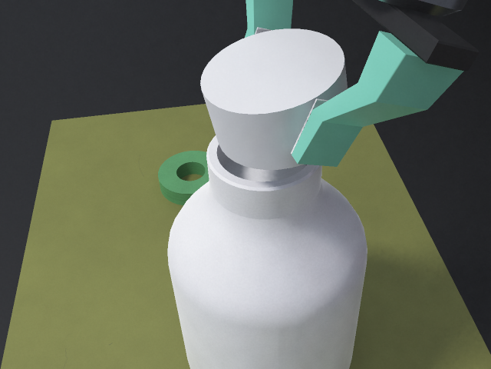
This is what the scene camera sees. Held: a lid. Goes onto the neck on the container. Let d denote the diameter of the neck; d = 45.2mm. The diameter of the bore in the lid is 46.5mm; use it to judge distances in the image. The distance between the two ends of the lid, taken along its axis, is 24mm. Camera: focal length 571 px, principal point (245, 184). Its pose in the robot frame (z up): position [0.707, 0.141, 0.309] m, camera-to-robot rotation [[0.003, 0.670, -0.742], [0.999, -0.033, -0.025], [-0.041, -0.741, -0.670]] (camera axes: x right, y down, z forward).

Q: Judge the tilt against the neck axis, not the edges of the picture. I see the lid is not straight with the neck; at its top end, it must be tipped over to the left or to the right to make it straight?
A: It must be tipped to the right.
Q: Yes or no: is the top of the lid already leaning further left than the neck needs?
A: yes
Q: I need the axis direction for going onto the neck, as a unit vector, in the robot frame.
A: [0.00, 0.00, -1.00]
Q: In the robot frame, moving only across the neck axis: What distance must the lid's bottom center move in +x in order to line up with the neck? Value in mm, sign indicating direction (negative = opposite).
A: -3.6
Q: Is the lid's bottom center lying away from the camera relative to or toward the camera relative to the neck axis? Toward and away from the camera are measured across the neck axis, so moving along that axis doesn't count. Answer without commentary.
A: Toward
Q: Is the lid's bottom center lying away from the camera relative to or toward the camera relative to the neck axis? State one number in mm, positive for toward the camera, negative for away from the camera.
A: +3.4
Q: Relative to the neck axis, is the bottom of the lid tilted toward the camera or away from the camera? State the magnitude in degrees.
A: 2.6° away
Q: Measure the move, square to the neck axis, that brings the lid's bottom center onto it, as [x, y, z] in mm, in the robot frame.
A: [-3.6, -6.8, 0.0]
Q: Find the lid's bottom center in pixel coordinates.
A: (282, 123)
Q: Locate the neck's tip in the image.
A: (264, 149)
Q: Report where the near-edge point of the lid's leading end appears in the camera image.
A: (284, 169)
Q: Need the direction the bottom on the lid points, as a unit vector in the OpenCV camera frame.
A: [0.21, 0.70, 0.69]
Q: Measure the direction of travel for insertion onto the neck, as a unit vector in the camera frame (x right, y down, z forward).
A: [0.04, 0.74, 0.67]
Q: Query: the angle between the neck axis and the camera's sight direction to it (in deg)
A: 51.3
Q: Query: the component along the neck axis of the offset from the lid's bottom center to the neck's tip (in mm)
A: 14.7
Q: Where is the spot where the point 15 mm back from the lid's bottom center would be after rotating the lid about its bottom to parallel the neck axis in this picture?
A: (282, 88)
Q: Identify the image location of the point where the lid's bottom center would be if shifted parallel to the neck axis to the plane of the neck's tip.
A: (282, 155)
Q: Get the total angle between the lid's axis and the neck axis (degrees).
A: 9.8
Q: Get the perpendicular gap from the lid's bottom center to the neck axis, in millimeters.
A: 7.7
